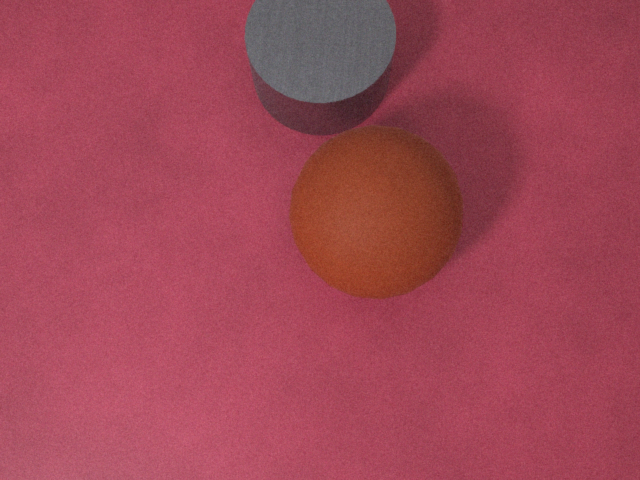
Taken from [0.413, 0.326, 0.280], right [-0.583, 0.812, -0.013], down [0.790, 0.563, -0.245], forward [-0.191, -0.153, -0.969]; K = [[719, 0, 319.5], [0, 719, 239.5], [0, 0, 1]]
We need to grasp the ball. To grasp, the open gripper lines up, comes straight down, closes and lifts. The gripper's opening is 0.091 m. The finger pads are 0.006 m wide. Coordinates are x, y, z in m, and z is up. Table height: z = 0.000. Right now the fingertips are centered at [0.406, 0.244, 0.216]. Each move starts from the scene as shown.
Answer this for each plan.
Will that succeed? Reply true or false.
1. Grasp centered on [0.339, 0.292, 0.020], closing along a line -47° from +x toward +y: true
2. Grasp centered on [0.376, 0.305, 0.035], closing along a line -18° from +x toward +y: false
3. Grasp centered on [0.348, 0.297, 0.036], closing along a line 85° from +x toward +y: true
